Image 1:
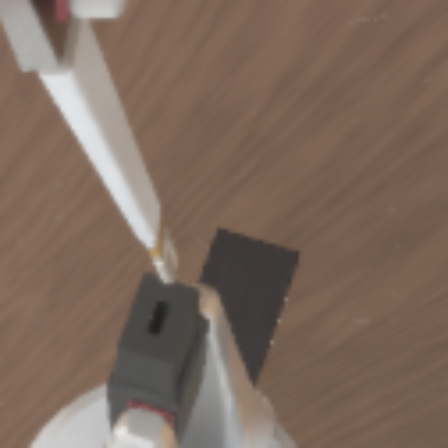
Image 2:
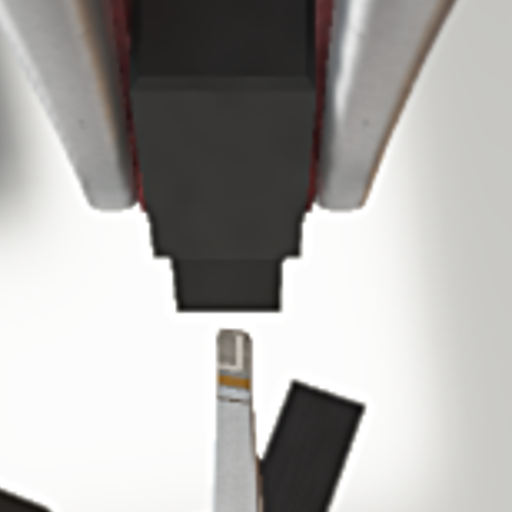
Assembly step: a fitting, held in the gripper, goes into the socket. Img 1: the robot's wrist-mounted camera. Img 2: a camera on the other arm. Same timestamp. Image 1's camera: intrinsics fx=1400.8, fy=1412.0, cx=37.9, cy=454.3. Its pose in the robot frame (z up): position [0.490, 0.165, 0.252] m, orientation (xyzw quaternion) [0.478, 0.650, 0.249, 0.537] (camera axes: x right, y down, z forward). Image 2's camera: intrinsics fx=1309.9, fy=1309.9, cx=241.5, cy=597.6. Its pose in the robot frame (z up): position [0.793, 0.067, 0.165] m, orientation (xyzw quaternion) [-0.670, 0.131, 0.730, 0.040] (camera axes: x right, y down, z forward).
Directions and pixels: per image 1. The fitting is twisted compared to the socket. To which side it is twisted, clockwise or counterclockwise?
Counterclockwise
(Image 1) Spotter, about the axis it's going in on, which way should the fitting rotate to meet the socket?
Clockwise
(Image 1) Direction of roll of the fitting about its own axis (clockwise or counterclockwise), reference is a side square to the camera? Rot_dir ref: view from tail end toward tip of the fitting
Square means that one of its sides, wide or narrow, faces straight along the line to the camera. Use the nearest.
clockwise
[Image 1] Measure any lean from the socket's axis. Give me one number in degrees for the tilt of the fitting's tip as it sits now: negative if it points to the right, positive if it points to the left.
-14°
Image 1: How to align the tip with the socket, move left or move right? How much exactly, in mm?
2 mm left
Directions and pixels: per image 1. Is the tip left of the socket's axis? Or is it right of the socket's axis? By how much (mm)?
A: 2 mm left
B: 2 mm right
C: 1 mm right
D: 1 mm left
B
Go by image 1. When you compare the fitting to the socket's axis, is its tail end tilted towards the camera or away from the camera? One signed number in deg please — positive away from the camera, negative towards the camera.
5
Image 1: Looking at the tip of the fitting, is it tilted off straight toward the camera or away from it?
Toward
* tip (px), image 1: (173, 271)
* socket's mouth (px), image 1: (158, 317)
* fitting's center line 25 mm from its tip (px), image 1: (122, 166)
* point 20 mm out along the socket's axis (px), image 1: (159, 258)
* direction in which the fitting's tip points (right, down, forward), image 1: [0.31, 0.34, 0.89]
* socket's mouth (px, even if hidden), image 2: (228, 279)
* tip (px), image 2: (233, 330)
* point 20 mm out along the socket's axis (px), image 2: (230, 357)
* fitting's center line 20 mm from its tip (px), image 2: (235, 429)
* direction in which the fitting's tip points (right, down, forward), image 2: [-0.01, -0.48, -0.88]
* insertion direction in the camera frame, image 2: [0.00, -0.25, -0.97]
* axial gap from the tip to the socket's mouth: 16 mm
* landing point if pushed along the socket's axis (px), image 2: (232, 265)
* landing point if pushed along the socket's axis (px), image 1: (171, 318)
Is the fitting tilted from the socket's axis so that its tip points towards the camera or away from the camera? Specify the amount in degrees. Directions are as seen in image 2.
15° away
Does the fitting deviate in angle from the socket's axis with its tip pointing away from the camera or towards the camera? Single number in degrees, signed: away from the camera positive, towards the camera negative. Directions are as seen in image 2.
15
